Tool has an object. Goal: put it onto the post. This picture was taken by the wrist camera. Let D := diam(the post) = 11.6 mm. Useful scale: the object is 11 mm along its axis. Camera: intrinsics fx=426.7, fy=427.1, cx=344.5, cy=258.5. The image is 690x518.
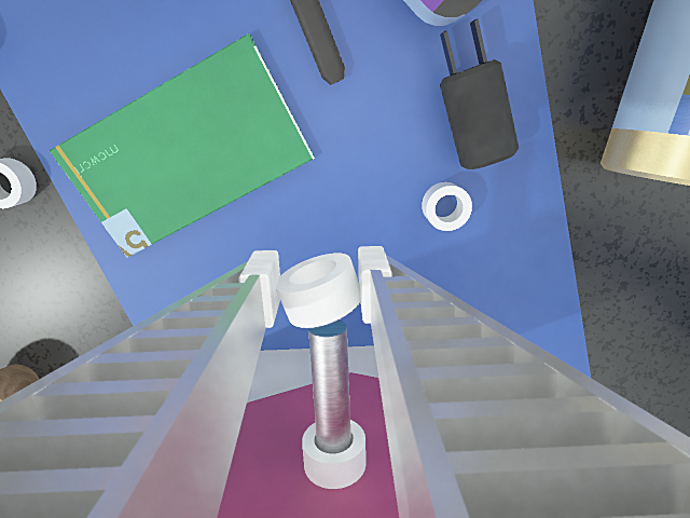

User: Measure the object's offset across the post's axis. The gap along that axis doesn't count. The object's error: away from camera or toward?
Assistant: Toward the camera.
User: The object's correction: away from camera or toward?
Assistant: Away from the camera.
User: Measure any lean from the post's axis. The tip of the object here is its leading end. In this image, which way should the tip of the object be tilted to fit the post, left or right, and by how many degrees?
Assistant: Left, 16 degrees
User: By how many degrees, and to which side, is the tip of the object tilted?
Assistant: 16° to the right
